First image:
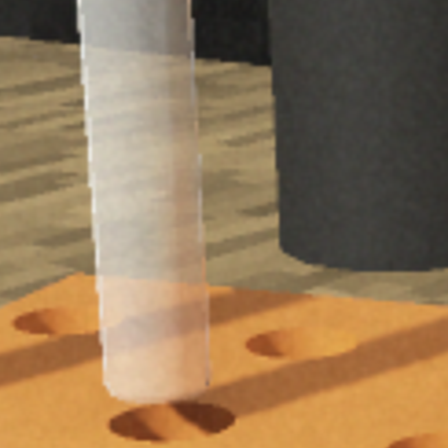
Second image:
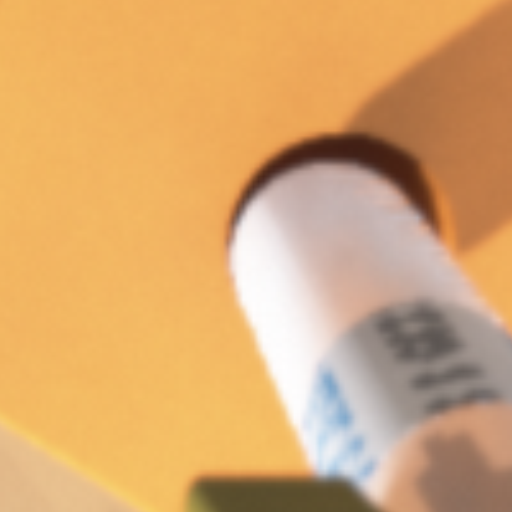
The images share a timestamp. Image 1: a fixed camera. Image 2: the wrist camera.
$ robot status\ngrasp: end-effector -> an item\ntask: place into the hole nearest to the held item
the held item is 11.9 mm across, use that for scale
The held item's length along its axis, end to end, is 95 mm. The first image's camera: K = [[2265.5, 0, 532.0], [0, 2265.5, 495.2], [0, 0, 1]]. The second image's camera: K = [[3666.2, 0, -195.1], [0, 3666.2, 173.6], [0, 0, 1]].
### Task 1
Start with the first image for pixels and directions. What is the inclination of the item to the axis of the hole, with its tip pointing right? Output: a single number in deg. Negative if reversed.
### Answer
0
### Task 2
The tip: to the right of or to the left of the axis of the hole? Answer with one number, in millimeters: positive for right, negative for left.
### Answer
-1.2
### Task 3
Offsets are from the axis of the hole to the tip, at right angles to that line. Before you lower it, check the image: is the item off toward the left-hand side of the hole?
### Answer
Yes
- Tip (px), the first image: (158, 389)
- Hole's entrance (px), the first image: (171, 421)
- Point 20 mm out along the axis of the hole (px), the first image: (160, 249)
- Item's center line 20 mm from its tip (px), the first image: (147, 215)
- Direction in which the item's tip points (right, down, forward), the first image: [0.00, 0.94, 0.34]
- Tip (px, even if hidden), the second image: (327, 255)
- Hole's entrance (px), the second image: (341, 245)
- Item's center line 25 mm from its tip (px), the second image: (372, 332)
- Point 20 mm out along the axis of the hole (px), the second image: (375, 301)
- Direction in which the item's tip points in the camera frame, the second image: [0.04, -0.15, 0.99]
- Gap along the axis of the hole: 3.9 mm
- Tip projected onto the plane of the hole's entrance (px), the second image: (321, 245)
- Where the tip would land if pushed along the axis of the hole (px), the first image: (160, 422)
